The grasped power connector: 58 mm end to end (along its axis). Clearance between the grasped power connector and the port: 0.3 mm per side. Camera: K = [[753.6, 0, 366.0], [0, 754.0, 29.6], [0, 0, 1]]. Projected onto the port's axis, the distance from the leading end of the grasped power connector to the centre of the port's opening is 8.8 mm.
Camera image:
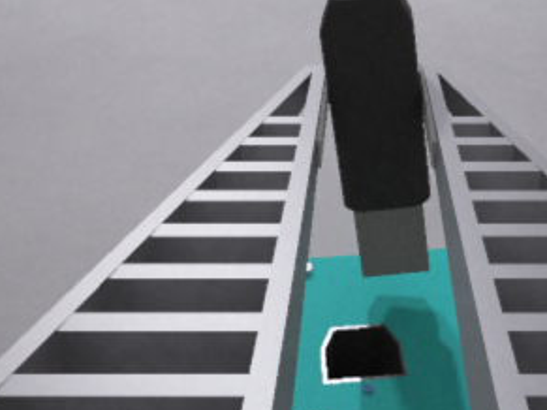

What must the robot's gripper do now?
Swing the grasped power connector's rear end 7 degrees right, pivoting on its bottom. Twist it 7 degrees counterclockwise, as seen from its rear end. Shift the grasped power connector 7 mm left and 17 mm toward the camera. Then guide it straight in.
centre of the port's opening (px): (361, 351)
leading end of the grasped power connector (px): (395, 256)
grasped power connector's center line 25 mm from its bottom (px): (382, 149)
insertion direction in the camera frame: [0.00, 0.94, 0.33]
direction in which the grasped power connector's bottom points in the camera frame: [0.11, 0.94, 0.33]
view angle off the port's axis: 47 degrees
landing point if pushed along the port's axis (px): (394, 291)
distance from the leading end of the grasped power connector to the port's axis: 19 mm
